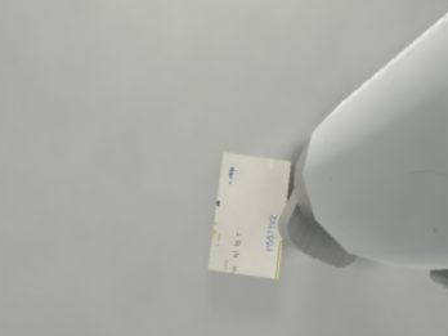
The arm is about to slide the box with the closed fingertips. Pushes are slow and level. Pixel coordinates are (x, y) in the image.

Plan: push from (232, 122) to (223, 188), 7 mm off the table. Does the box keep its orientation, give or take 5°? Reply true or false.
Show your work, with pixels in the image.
In the image, it goes mostly down.
The center of mass is at (249, 214).
The push's line passes left of the center of mass.
Pushing down, left of the center of mass, turns it counterclockwise.
Answer: false
